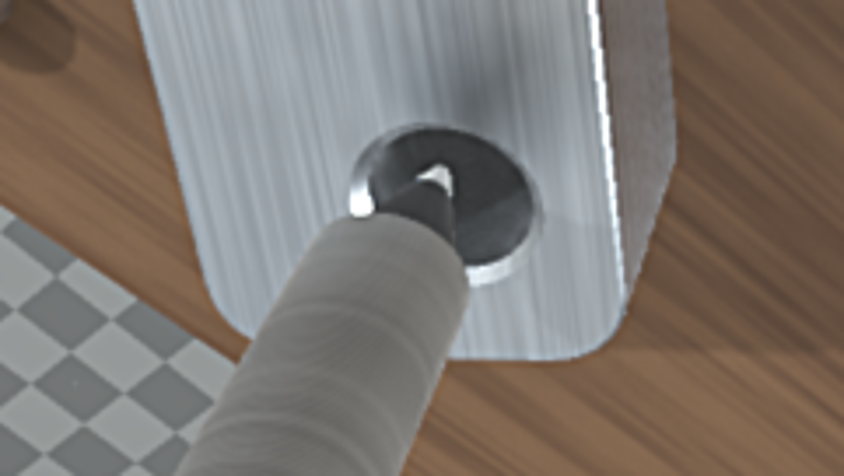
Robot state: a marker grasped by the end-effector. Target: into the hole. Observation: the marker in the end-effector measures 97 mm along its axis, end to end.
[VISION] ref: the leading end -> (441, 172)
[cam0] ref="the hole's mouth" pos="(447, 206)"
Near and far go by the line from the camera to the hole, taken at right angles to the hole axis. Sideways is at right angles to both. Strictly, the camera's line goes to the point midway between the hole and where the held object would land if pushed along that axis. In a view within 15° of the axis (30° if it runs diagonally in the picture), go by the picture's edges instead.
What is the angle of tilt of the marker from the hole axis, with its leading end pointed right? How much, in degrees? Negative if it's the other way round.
-1.2

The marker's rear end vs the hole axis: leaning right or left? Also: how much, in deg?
right, 1.2°

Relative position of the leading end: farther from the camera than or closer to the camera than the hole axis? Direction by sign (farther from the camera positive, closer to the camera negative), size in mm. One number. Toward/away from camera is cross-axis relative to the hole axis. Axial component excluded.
-3.5

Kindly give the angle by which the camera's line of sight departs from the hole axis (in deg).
33.9°

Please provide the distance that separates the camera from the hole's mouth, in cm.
20.1 cm

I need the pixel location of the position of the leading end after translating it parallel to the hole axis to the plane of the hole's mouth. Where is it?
(441, 171)

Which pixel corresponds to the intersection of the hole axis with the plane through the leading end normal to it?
(447, 206)
